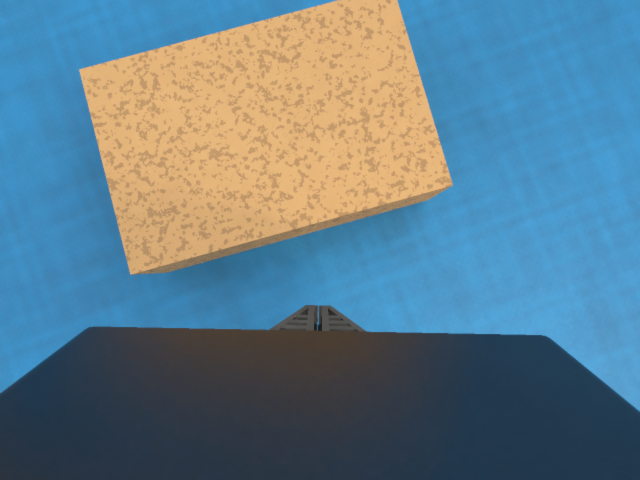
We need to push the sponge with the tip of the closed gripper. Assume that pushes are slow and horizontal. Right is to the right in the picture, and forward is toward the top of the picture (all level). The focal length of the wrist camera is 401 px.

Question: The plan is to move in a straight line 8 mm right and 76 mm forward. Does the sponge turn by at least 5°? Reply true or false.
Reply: true

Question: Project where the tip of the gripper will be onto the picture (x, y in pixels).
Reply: [340, 104]

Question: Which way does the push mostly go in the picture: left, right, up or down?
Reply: up

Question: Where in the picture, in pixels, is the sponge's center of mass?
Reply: [270, 141]

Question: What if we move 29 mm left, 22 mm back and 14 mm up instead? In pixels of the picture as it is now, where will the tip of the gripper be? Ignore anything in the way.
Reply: [225, 392]

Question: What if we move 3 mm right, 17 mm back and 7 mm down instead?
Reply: [325, 360]
